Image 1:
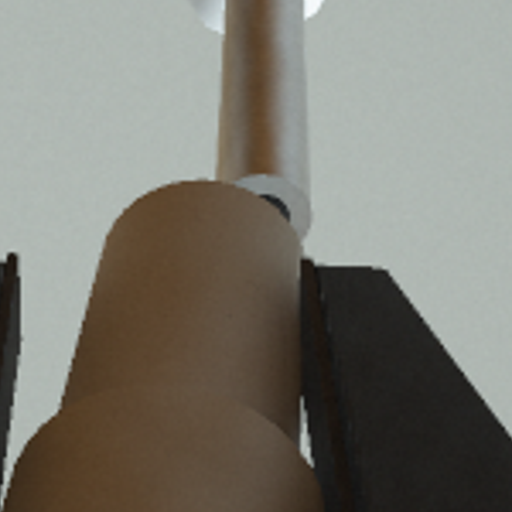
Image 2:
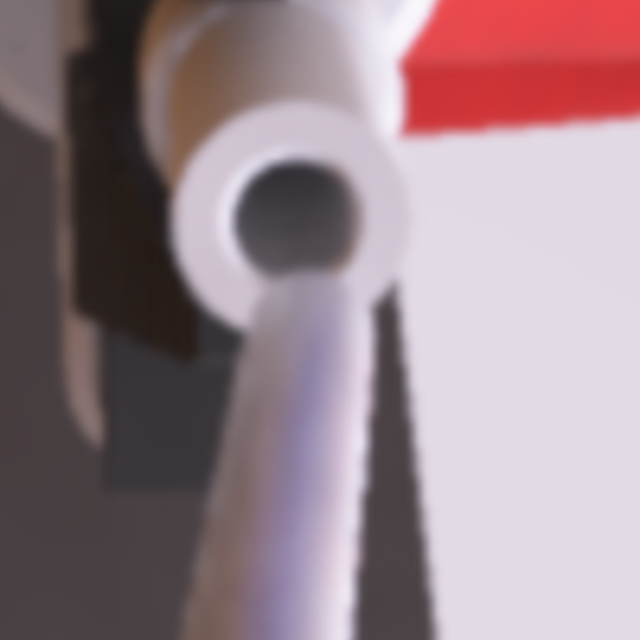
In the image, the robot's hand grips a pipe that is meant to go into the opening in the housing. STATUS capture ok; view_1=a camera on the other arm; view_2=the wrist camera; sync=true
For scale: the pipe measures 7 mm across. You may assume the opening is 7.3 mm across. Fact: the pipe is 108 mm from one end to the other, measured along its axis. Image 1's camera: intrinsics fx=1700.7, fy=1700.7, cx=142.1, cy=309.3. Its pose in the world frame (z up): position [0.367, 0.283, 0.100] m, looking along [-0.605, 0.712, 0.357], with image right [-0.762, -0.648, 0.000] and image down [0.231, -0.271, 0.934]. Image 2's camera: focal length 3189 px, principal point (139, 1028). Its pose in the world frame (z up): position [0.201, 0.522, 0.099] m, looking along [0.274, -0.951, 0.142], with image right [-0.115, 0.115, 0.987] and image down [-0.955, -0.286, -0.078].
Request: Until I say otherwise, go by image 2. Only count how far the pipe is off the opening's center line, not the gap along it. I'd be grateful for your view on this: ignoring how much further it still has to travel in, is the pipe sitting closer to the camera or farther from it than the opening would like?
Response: farther
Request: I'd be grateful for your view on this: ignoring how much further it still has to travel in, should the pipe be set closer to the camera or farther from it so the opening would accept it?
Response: closer
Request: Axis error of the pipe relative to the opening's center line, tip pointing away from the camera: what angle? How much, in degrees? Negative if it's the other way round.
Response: 3
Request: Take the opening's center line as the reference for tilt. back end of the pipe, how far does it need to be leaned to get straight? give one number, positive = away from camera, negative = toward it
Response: +3°
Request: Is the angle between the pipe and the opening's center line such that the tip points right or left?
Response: right
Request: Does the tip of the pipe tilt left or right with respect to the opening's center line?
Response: right
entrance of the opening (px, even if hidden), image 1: (203, 274)
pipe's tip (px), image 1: (262, 217)
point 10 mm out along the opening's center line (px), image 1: (214, 207)
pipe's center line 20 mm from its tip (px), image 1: (263, 84)
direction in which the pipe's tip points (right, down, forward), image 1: [-0.06, 0.58, -0.81]
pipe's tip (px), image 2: (309, 333)
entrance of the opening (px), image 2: (293, 222)
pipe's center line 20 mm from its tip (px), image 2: (293, 442)
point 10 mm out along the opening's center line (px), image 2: (302, 274)
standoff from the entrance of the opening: 10 mm
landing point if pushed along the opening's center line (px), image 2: (300, 281)
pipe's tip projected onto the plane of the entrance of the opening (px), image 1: (256, 283)
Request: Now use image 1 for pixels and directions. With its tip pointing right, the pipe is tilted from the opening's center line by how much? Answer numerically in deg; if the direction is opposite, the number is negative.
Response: 3
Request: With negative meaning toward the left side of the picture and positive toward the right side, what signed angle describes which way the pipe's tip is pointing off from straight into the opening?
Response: +3°
